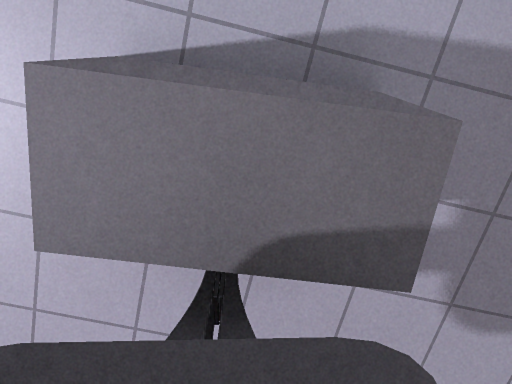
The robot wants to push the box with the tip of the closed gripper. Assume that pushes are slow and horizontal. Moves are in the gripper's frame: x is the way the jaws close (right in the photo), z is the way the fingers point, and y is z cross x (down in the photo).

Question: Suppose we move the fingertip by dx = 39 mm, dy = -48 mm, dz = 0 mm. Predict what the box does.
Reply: It slides, and turns counterclockwise by about 40° (seen from above).

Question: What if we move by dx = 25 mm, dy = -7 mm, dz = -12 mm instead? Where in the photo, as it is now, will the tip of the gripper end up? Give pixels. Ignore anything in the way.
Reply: [315, 280]

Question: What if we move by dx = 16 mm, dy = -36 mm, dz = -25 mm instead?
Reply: [286, 193]
